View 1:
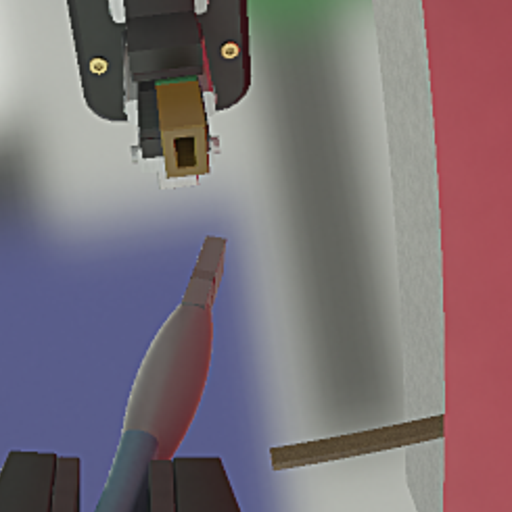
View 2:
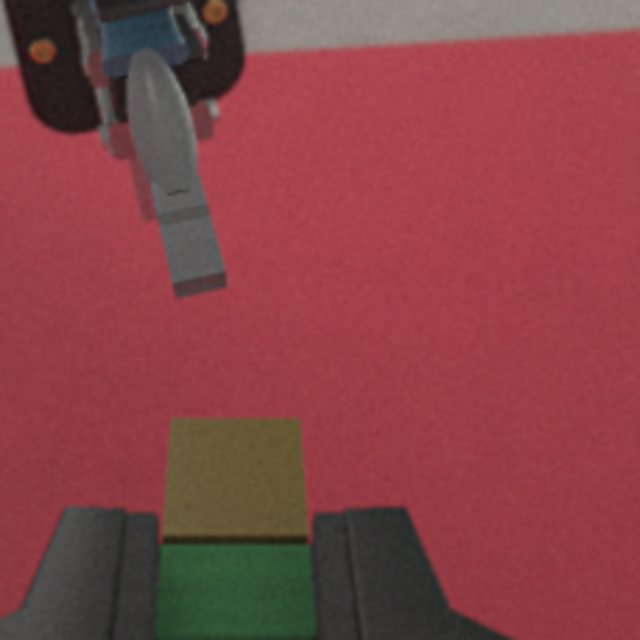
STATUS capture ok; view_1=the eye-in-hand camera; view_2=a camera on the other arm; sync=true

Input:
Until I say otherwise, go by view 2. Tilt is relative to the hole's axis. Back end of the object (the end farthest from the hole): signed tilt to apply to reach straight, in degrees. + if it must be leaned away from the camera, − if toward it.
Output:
16°

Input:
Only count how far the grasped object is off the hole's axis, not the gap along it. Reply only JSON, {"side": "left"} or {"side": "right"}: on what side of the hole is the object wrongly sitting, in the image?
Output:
{"side": "left"}

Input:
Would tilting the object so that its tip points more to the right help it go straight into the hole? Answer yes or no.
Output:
no

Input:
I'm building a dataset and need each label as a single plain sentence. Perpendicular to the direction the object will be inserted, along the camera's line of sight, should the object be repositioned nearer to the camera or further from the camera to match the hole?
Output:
It should be repositioned nearer to the camera.

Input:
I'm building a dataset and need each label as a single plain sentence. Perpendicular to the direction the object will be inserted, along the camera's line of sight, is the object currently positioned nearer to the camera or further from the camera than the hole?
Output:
It is positioned further from the camera.

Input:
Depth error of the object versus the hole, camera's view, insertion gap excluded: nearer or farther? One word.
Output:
farther
